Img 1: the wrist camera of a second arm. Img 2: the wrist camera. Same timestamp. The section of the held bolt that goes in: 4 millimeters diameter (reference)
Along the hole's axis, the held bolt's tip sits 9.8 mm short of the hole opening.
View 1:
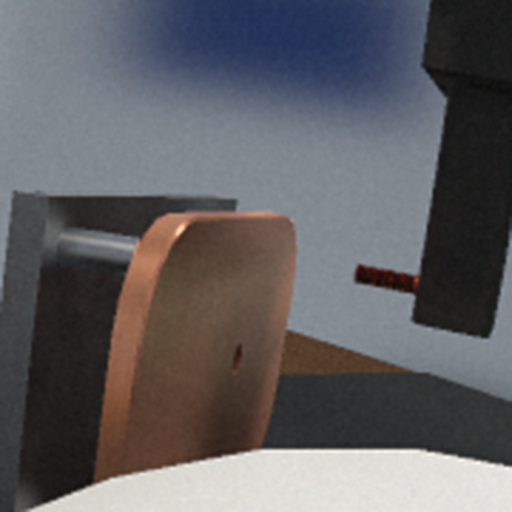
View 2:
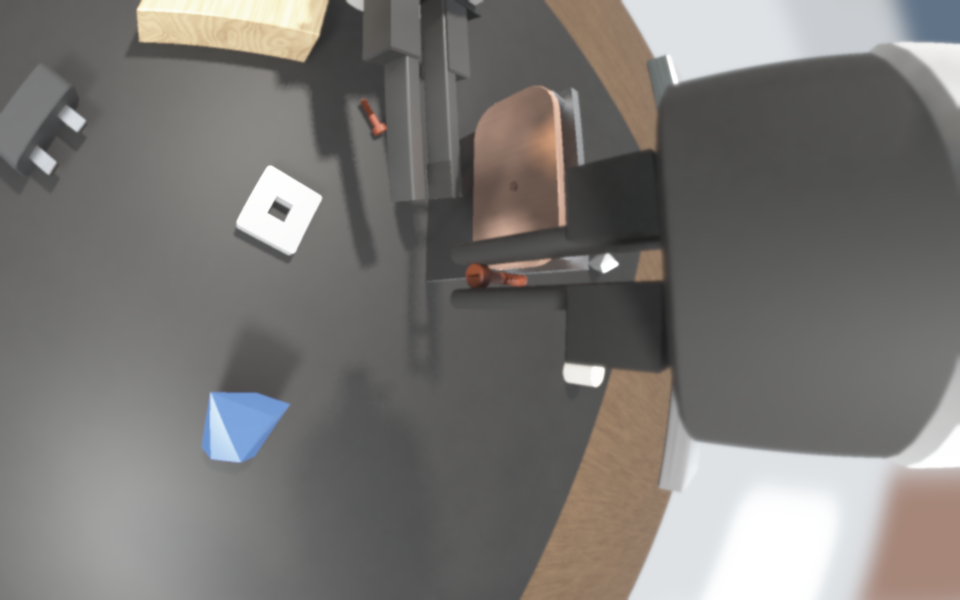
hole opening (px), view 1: (237, 358)
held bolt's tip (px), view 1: (356, 273)
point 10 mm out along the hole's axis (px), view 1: (300, 372)
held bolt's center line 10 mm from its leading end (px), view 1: (409, 283)
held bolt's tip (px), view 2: (522, 280)
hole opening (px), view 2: (513, 186)
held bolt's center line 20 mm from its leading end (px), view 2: (479, 276)
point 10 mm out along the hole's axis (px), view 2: (495, 180)
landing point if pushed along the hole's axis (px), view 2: (540, 282)
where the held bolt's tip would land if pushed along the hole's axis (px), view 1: (305, 263)

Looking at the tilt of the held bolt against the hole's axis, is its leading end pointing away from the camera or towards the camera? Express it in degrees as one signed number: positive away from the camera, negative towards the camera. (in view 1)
0

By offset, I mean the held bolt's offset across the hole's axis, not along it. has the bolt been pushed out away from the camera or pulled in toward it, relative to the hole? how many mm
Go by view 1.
pushed out away from the camera, 37.1 mm

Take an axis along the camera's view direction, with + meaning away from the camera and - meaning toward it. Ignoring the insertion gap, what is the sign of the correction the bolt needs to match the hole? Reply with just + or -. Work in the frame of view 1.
-
